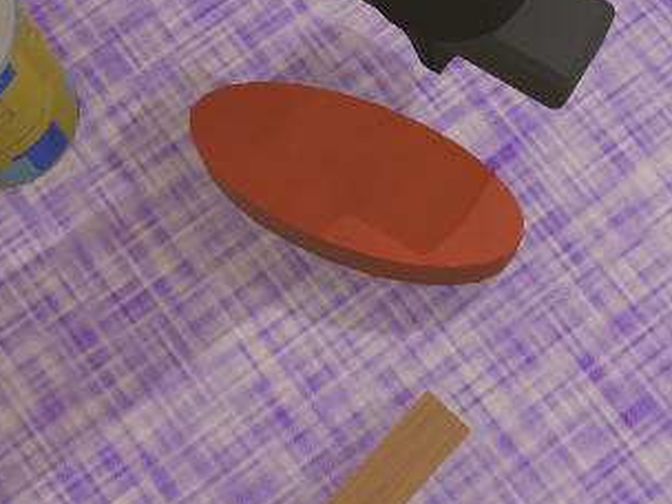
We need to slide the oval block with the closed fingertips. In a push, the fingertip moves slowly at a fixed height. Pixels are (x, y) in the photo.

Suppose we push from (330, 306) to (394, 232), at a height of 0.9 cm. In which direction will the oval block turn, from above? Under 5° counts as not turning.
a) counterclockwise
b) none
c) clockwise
a
